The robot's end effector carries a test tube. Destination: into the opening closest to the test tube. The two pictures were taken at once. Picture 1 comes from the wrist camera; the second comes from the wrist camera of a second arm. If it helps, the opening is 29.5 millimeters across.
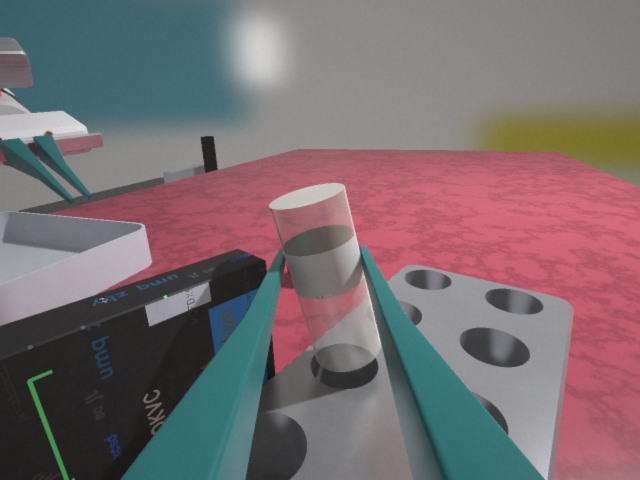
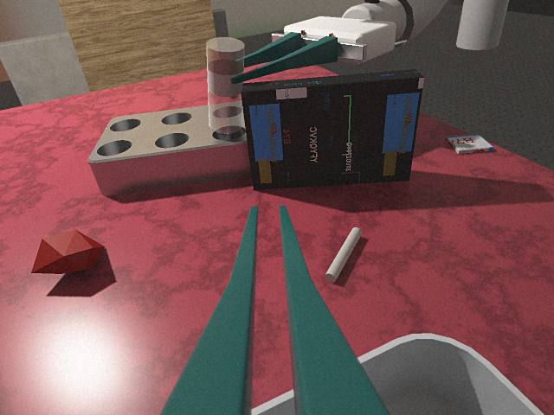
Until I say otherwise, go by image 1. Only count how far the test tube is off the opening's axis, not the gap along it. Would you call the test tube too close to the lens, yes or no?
No

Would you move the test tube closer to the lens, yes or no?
Yes

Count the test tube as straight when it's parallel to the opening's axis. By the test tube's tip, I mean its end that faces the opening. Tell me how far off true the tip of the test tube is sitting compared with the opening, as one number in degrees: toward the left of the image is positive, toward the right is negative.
-13°

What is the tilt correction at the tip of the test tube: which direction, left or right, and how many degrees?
Left, 13°

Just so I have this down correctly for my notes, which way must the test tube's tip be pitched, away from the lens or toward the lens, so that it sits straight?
Toward

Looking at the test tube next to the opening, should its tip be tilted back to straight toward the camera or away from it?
Its tip should be tilted back toward the camera.

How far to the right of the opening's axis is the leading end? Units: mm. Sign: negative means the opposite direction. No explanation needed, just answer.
1.8

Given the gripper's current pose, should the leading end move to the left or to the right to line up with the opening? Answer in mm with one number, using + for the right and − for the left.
-1.8
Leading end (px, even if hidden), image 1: (348, 349)
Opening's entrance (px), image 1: (344, 364)
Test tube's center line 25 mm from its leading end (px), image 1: (335, 300)
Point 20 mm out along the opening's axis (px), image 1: (344, 324)
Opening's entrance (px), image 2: (229, 132)
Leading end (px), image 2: (225, 125)
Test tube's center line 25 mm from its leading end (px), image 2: (225, 99)
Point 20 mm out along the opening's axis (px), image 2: (225, 111)
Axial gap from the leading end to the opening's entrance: 6.6 mm
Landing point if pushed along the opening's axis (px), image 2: (226, 132)
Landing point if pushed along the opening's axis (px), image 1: (348, 362)

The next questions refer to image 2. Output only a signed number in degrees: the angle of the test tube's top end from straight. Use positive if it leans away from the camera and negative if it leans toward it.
-10

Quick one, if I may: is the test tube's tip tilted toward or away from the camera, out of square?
Away

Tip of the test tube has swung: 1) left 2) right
1

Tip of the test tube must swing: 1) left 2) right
2
